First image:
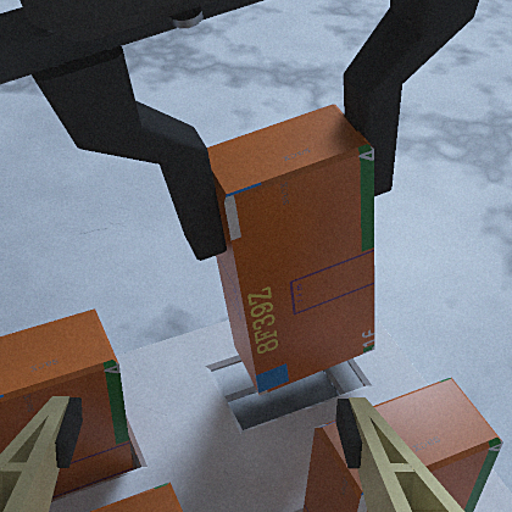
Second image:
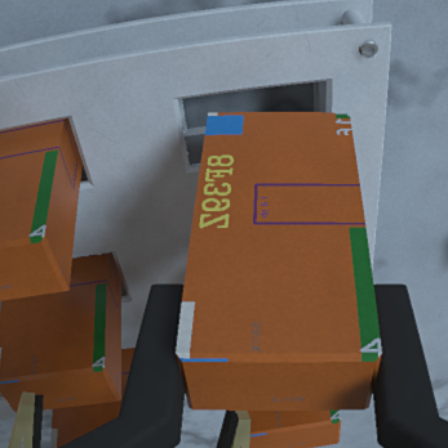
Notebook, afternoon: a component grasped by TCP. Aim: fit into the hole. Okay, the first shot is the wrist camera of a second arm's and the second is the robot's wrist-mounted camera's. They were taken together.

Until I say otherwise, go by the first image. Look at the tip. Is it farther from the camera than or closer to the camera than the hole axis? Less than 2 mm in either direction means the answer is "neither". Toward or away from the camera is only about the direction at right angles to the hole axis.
Farther

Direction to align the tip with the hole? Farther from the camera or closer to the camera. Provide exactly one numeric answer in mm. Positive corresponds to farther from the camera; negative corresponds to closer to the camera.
-2.9

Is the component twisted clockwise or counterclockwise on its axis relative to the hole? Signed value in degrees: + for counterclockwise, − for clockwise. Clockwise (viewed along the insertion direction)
-3

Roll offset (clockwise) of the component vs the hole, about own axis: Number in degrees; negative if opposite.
+3

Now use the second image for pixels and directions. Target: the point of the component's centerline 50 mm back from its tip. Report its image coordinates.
[278, 310]

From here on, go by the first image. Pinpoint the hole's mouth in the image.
[287, 375]

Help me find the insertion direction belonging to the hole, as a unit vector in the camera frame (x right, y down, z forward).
[-0.01, 0.72, 0.69]

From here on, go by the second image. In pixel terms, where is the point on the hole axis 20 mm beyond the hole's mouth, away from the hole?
[267, 179]

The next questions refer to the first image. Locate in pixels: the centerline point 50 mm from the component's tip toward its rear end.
[288, 206]

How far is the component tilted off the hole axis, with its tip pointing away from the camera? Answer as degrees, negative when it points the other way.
+4

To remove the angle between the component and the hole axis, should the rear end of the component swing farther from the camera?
Yes

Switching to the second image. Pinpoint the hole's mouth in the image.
[256, 126]

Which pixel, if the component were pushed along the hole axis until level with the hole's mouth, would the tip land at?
[274, 122]

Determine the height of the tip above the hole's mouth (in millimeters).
7.4 mm

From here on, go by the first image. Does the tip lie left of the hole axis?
No

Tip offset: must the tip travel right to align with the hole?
No

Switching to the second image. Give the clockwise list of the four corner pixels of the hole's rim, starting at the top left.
[177, 101], [327, 82], [327, 151], [190, 169]

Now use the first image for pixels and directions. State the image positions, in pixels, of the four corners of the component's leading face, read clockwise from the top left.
[239, 349], [342, 309], [369, 350], [262, 393]

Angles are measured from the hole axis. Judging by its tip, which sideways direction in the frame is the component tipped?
Right

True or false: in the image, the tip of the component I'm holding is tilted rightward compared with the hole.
True

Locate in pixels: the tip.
[303, 350]

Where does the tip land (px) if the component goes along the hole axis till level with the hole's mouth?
[301, 368]

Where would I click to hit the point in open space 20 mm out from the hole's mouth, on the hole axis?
[292, 324]

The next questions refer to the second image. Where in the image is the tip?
[278, 140]

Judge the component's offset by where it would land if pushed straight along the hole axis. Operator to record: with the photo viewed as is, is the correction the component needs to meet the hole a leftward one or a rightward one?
Leftward
